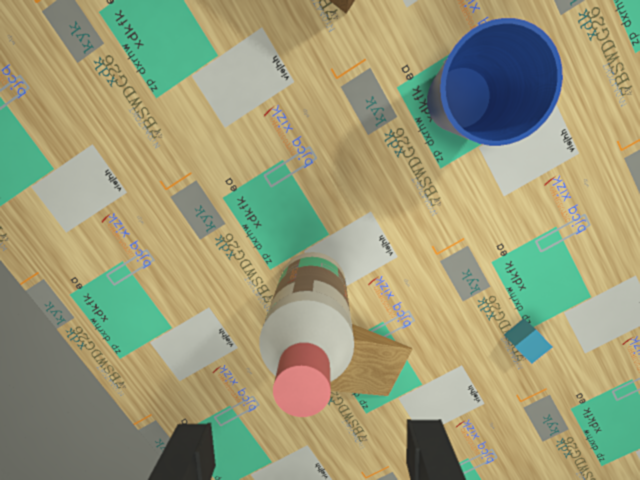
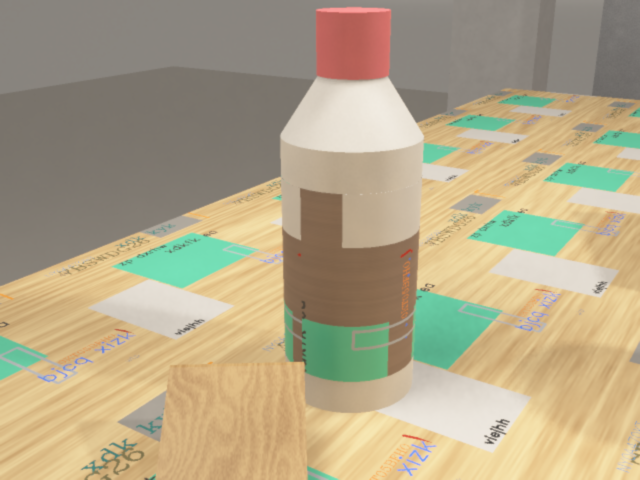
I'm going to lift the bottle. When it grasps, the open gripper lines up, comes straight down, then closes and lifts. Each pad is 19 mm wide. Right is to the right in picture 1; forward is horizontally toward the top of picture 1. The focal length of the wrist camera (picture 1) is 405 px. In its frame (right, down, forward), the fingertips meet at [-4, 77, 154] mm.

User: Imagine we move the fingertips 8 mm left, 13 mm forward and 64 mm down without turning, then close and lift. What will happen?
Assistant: It slips out as the fingers close.

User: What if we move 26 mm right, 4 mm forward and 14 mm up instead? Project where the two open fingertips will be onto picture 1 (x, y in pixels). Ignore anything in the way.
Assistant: [277, 463] and [491, 460]

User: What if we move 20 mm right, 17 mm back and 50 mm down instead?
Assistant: [281, 403] and [425, 401]

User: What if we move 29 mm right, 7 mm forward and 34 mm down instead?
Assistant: [296, 377] and [456, 374]

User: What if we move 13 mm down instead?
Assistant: [222, 421] and [400, 418]
